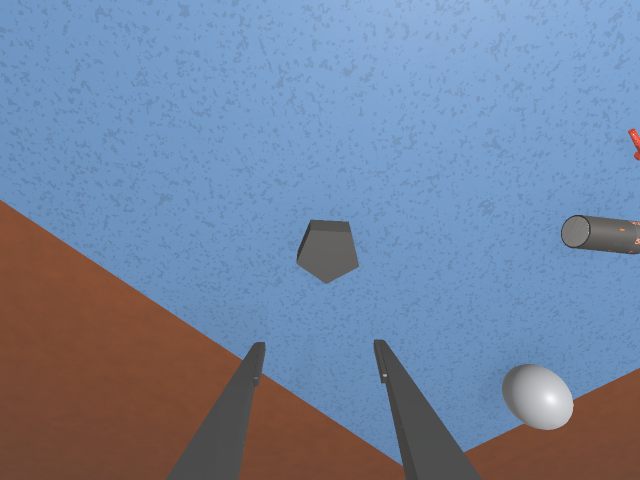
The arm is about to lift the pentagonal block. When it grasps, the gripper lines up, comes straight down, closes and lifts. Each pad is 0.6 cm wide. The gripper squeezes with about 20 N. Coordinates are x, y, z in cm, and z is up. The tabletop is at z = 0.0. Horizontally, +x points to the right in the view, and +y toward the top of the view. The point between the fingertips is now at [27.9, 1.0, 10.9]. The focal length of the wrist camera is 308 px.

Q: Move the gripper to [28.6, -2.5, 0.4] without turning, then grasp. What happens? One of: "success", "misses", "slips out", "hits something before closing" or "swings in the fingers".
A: misses
